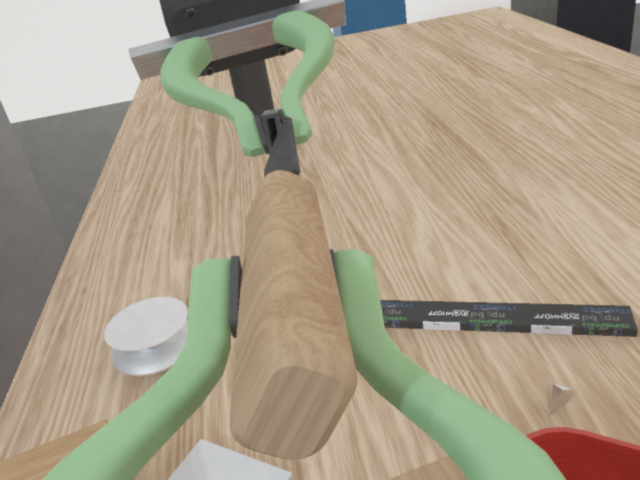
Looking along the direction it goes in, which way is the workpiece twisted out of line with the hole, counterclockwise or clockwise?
It's twisted 33.1° clockwise out of line.

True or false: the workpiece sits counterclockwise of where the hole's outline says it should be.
False.

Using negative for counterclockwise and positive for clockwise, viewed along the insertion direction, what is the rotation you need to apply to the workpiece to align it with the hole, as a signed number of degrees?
-33.1°

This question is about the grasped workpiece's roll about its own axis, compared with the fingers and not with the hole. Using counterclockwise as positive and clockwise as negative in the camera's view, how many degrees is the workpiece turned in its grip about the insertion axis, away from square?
-26.4°

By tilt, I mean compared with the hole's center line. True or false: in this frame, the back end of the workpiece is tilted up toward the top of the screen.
False

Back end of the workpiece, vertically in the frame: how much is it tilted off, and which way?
10.7°, down

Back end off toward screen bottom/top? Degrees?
Toward screen bottom, 10.7°

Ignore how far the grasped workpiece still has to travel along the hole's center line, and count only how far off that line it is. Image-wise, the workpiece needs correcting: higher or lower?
Lower

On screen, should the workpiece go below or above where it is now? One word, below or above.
below
